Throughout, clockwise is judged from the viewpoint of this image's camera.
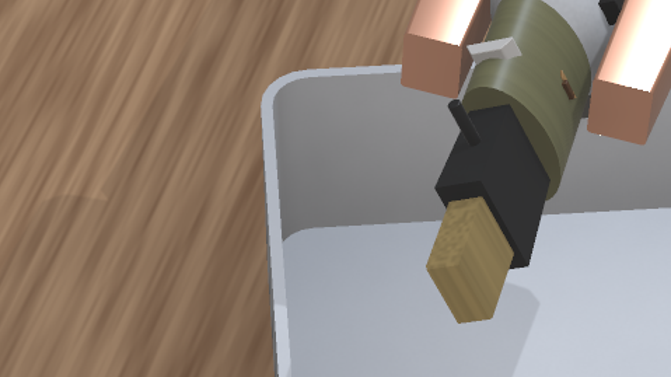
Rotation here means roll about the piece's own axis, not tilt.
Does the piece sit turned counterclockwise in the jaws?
yes
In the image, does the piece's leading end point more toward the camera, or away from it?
toward
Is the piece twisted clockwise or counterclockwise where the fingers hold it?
counterclockwise
